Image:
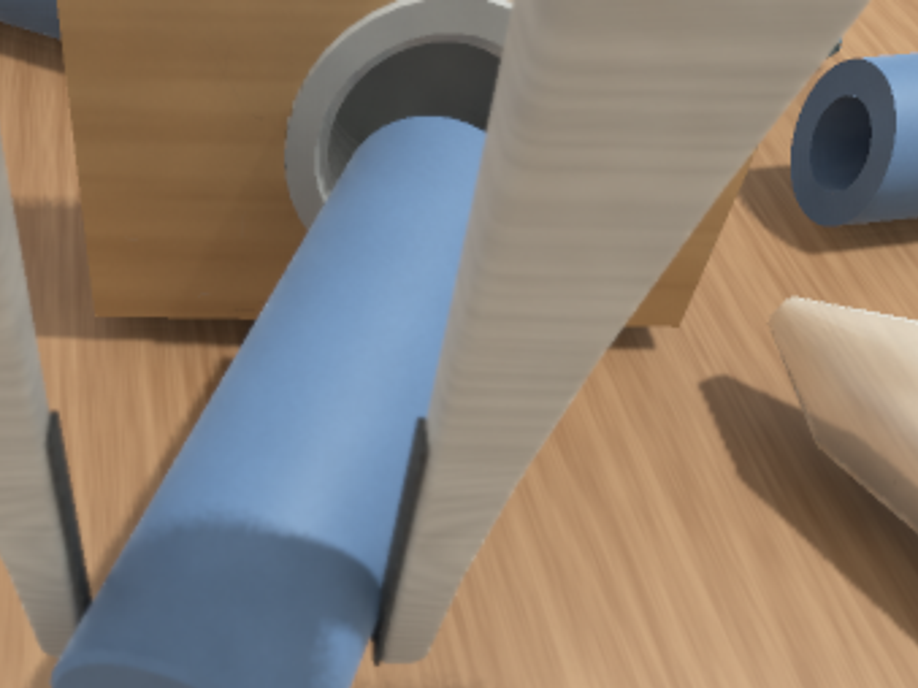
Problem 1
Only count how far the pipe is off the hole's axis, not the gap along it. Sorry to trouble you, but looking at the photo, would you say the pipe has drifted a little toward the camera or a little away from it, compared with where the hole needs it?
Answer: away

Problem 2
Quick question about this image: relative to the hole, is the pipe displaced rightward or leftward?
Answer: It's displaced leftward.

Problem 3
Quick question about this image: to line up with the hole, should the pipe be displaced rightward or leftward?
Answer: It should be displaced rightward.

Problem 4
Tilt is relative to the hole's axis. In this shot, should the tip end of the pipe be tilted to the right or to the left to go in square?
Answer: It should be tilted to the left.

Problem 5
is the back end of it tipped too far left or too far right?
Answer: left

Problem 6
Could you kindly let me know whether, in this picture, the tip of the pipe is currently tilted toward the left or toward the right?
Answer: The tip is tilted toward the right.
